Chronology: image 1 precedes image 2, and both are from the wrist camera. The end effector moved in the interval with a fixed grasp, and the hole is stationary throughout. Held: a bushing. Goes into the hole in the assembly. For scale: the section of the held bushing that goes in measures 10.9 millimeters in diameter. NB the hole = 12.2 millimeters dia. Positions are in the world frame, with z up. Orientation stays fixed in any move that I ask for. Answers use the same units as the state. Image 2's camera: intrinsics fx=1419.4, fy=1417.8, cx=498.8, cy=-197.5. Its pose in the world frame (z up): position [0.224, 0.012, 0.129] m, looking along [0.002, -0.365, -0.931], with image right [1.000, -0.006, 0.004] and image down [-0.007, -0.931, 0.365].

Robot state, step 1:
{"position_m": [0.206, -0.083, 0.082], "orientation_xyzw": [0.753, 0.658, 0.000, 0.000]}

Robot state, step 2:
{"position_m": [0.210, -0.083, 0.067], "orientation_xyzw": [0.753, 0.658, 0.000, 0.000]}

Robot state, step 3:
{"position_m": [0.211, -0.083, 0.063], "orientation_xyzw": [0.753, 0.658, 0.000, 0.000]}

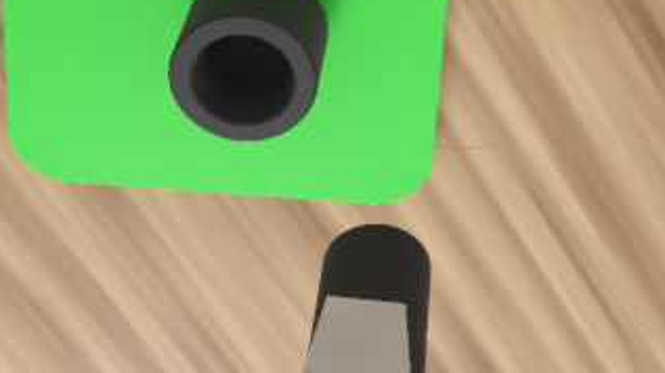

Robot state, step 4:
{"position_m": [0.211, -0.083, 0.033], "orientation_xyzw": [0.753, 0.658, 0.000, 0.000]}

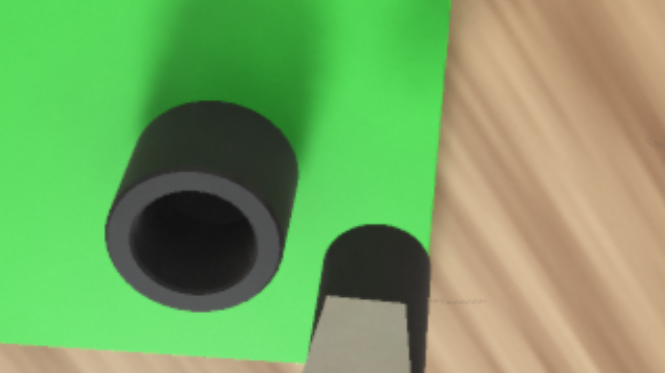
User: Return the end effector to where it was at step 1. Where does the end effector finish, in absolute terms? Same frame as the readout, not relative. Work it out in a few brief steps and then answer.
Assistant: Now at [0.211, -0.083, 0.033]
Move by [-0.005, 0.000, 0.049]
x: 0.211 - 0.005 = 0.206
y: -0.083 + 0.000 = -0.083
z: 0.033 + 0.049 = 0.082
So: [0.206, -0.083, 0.082]
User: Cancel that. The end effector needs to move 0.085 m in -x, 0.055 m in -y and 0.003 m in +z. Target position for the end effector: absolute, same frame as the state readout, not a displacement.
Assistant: [0.126, -0.138, 0.036]
